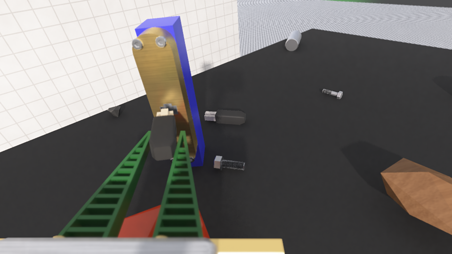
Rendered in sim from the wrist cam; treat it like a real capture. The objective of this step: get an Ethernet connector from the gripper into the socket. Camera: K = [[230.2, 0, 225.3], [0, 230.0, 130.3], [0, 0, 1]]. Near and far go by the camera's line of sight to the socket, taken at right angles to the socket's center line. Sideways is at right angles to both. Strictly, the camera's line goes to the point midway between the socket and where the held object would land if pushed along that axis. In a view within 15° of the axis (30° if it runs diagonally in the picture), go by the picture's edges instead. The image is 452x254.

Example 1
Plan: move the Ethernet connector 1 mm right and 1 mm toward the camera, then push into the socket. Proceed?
Not yet. Swing the Ethernet connector's rear end 7° left and 13° away from the camera, pivoting on its tip. Turn it 5° counterclockwise, as seen from its rear end. Then make that move, and slide it straight in.
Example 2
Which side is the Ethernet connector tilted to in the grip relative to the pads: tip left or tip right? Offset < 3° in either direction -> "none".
left
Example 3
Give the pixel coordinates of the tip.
(165, 115)
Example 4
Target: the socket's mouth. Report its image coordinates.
(169, 110)
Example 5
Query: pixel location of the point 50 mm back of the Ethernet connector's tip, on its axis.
(163, 151)
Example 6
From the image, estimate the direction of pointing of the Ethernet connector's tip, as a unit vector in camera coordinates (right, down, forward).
[-0.20, -0.47, 0.86]
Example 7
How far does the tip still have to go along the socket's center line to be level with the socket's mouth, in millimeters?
7 mm
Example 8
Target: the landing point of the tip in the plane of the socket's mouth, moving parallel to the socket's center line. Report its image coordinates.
(167, 110)
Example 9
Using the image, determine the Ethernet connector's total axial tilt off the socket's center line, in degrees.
15°
